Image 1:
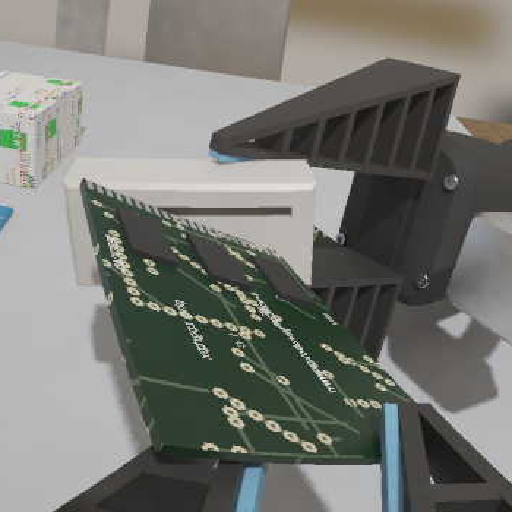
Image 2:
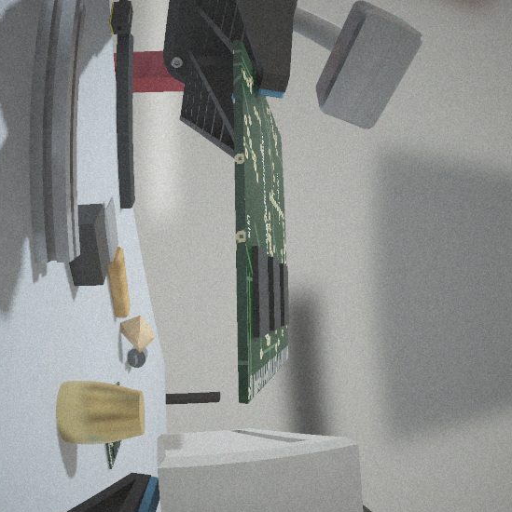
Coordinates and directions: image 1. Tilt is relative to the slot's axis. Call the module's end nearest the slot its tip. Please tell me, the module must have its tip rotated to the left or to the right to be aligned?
To the right.
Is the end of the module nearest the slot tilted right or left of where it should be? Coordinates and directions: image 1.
left
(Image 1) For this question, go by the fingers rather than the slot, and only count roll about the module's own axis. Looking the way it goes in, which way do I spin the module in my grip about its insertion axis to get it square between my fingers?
Counterclockwise
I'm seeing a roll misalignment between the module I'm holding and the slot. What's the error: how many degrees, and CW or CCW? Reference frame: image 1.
29° CW
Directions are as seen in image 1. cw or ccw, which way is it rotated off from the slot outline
cw
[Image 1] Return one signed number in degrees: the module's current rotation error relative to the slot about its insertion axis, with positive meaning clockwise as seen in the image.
29
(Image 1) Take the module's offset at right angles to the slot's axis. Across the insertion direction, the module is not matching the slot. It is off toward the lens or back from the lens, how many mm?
Toward the lens, 3.9 mm.
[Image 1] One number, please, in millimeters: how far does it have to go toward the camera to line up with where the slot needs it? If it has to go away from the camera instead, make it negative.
-3.9 mm
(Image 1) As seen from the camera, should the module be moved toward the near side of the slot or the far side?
far
